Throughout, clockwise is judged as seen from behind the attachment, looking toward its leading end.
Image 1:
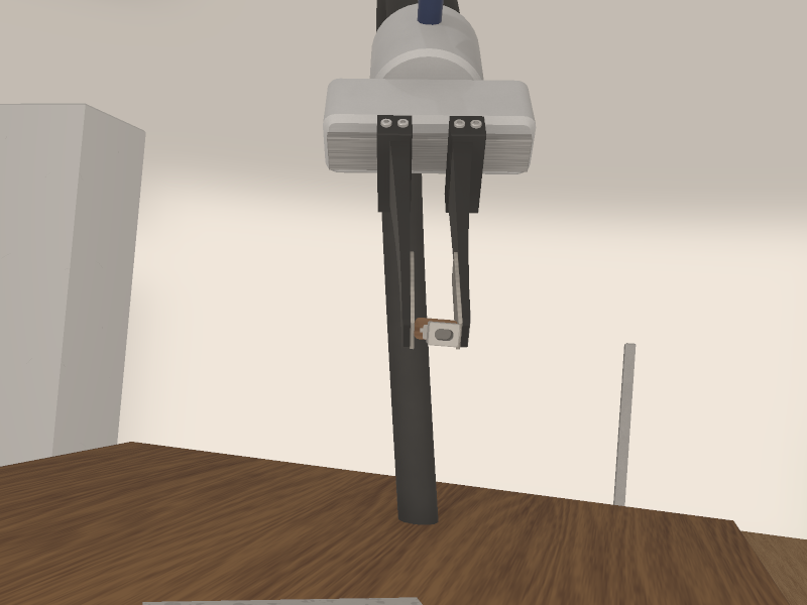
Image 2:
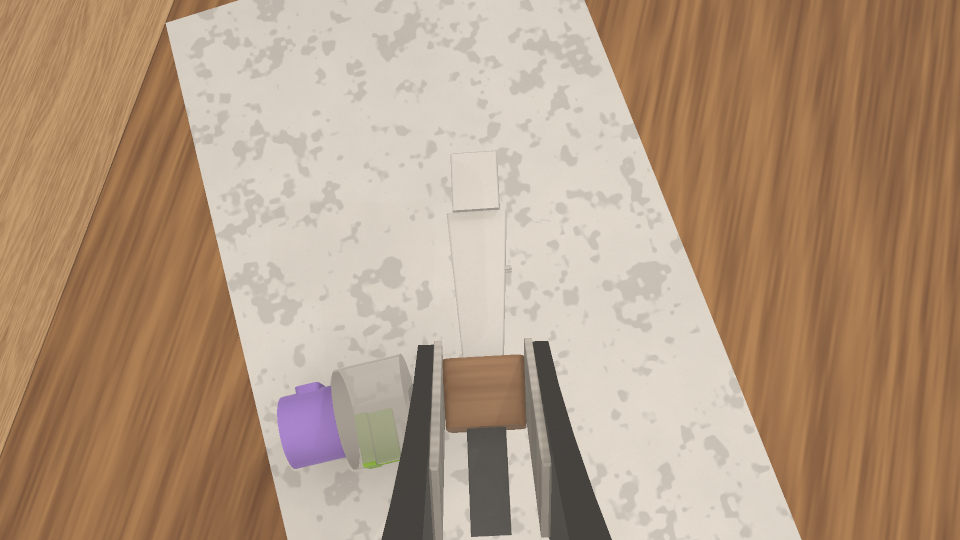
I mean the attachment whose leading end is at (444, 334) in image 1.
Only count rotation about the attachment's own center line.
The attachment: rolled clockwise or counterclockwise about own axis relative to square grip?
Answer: Counterclockwise
